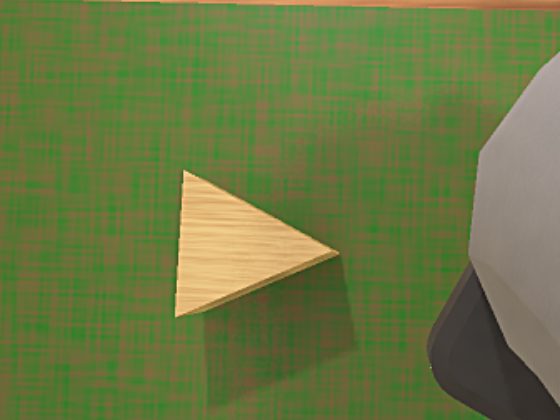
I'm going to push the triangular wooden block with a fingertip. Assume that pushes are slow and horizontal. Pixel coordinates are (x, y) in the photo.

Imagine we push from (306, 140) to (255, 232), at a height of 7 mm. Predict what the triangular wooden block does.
It slides along with almost no turn.
